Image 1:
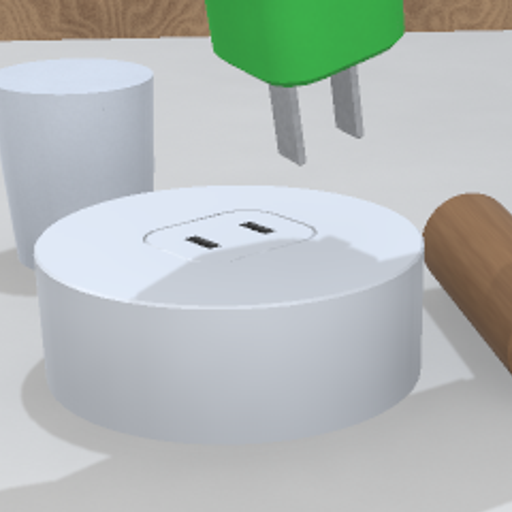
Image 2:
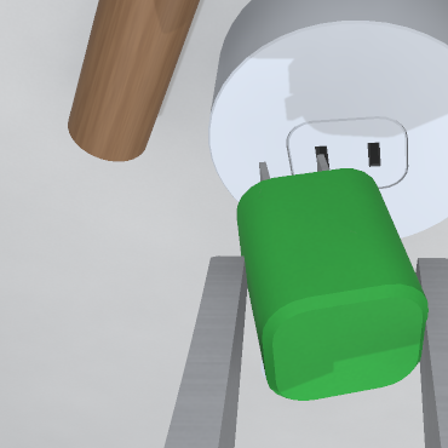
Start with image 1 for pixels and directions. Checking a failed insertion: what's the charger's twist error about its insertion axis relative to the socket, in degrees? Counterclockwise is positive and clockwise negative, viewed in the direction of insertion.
-5.6°
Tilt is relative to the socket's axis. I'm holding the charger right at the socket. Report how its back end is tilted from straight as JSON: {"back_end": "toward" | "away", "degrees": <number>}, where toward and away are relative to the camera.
{"back_end": "toward", "degrees": 13.0}
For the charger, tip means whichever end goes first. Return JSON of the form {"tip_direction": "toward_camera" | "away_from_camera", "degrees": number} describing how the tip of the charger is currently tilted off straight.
{"tip_direction": "away_from_camera", "degrees": 13.0}
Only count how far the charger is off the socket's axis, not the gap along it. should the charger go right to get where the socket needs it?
no
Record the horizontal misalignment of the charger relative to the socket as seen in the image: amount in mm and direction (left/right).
16.6 mm right
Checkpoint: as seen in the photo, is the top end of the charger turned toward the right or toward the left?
left
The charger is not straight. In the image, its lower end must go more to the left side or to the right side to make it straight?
left
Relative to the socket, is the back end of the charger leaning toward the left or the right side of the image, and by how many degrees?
Toward the left side, 6.6 degrees
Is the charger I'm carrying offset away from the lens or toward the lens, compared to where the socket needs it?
It's offset toward the lens.
